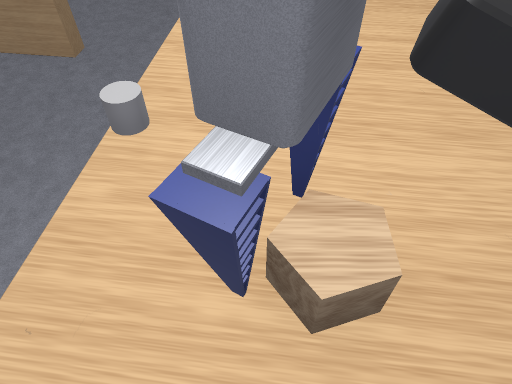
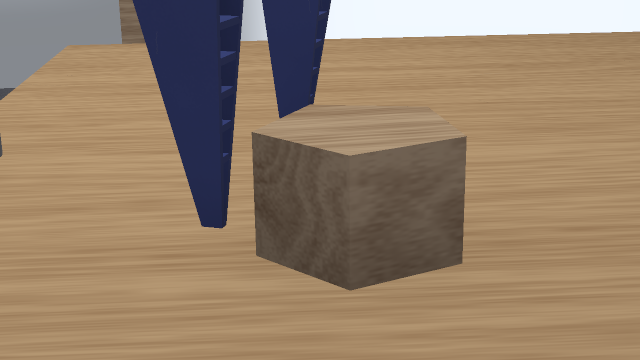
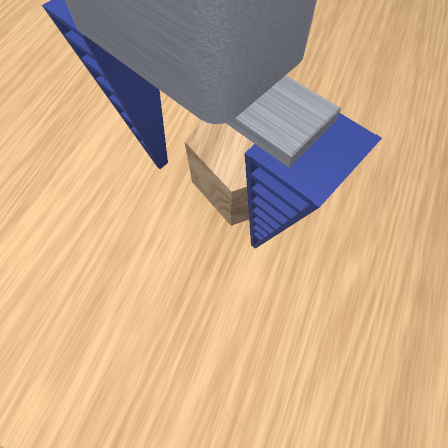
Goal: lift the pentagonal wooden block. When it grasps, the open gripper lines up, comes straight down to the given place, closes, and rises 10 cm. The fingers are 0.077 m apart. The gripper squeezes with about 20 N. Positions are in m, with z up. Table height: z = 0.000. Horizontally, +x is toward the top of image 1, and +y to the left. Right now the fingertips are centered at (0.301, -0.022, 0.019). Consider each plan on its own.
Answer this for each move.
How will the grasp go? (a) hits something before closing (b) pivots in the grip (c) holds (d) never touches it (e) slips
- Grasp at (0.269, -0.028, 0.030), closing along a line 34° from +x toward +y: c
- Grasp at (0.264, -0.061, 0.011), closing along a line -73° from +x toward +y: c
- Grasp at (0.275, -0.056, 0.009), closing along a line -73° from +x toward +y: c
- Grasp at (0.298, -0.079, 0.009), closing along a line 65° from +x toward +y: a
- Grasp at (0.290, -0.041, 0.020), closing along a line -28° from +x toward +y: c
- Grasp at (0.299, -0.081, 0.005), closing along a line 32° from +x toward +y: e
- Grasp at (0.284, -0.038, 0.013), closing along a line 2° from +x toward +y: c
